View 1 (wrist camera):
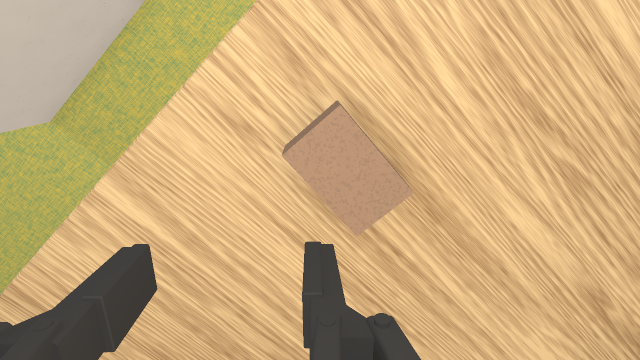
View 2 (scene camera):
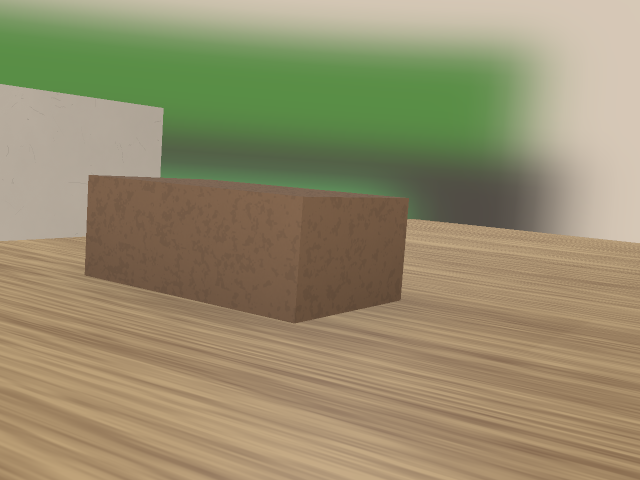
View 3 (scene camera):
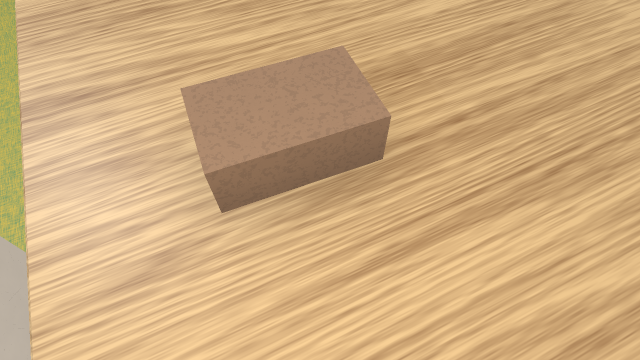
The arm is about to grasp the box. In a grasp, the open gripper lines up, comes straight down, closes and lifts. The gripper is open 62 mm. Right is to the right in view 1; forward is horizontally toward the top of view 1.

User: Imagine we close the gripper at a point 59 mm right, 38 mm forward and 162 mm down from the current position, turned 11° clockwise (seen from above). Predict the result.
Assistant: It slips out as the fingers close.
